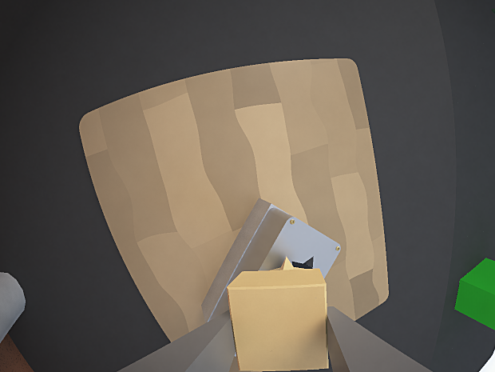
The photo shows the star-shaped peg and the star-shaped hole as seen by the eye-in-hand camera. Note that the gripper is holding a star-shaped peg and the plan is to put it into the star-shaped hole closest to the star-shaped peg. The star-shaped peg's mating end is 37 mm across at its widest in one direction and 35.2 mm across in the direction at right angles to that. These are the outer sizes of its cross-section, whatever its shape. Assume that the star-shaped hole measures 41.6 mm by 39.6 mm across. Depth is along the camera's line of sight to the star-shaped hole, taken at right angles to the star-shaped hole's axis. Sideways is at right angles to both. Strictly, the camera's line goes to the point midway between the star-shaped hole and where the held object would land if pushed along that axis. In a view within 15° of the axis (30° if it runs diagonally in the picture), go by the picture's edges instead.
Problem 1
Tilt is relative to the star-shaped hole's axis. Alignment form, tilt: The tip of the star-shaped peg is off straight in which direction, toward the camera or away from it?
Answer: The tip is off straight by 26.9° away from the camera.
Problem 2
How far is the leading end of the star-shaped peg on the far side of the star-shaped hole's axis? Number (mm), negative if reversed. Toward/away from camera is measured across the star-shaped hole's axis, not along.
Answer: -19.3
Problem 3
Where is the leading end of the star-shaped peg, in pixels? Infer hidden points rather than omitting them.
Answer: (287, 275)
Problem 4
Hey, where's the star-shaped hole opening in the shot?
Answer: (303, 273)
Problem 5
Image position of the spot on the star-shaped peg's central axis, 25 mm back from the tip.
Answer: (286, 281)
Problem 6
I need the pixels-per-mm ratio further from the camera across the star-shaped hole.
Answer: 0.7
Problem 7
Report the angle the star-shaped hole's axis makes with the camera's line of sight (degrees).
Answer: 36.7
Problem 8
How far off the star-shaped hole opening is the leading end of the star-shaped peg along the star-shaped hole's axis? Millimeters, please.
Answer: 8.3 mm
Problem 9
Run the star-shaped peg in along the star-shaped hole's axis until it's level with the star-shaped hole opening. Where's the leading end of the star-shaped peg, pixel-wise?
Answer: (284, 272)
